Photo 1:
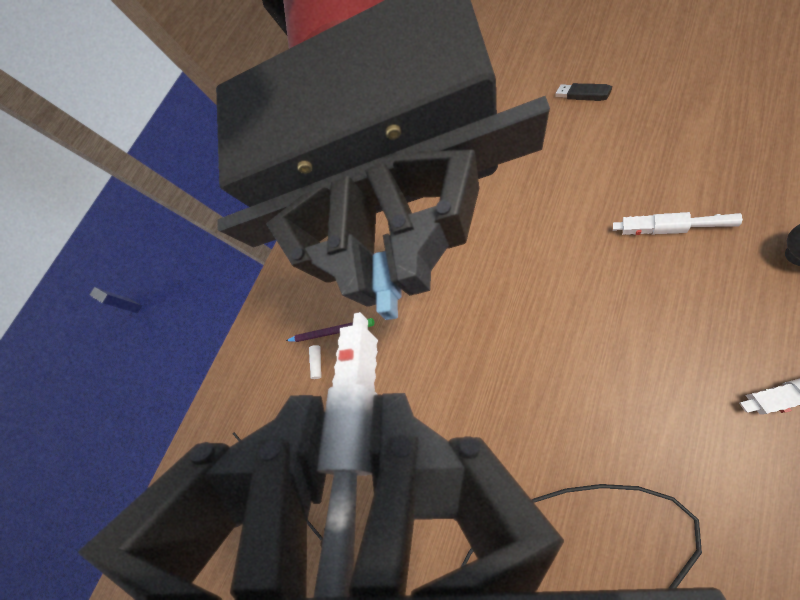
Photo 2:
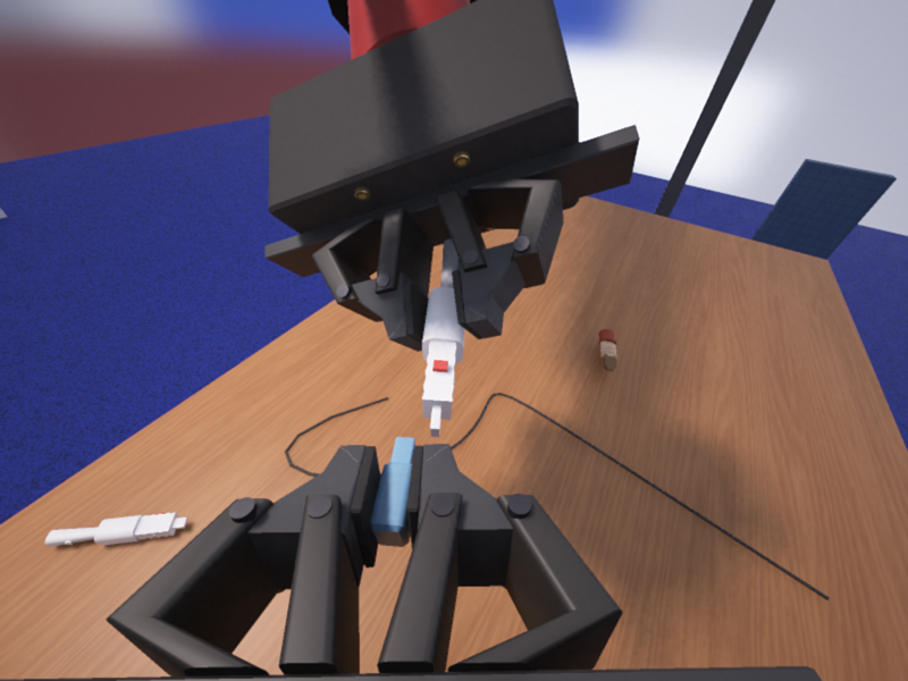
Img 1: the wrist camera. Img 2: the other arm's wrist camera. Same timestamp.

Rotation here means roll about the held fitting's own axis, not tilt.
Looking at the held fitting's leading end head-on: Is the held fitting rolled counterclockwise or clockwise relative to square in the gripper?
clockwise
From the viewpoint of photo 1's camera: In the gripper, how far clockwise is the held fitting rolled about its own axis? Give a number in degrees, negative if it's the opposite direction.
-22.0
